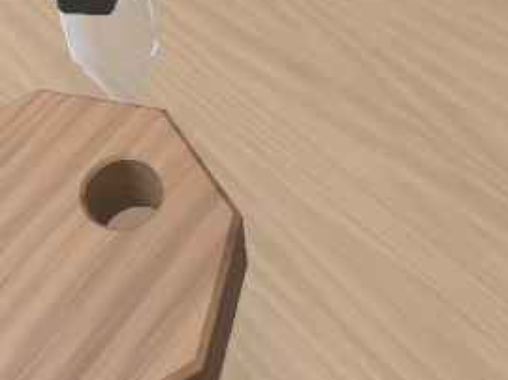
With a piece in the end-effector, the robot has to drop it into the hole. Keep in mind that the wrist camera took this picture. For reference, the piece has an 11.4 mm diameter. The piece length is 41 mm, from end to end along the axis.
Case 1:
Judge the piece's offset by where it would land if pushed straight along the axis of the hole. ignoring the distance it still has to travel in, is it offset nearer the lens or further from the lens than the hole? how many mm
nearer the lens, 12.8 mm

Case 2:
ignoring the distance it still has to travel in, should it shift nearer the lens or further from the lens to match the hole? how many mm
further from the lens, 12.8 mm

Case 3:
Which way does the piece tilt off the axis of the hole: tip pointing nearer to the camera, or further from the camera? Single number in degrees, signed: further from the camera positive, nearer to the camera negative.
-4

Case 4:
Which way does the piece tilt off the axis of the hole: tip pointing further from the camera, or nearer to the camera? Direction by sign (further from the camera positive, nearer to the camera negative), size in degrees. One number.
-4

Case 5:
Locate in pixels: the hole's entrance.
(123, 190)

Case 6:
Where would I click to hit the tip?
(126, 96)

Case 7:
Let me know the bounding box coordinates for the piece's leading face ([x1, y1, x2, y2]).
[116, 88, 137, 104]

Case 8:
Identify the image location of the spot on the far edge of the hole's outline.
(114, 159)

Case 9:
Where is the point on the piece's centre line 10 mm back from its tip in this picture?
(114, 44)

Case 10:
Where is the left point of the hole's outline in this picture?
(84, 202)

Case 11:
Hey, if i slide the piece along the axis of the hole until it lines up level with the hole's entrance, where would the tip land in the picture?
(166, 244)

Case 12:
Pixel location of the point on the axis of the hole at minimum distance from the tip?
(75, 39)
